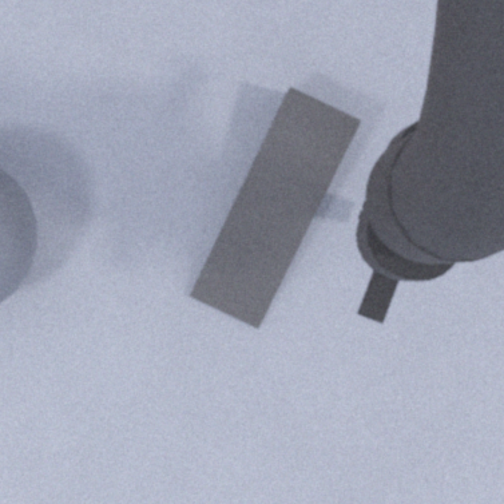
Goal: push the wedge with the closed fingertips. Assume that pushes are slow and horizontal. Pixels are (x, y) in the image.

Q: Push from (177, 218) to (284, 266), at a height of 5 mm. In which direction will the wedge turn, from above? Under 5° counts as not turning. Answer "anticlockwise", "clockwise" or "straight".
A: anticlockwise

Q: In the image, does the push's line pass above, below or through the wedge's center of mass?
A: Below it

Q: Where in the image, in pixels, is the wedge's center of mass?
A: (285, 183)
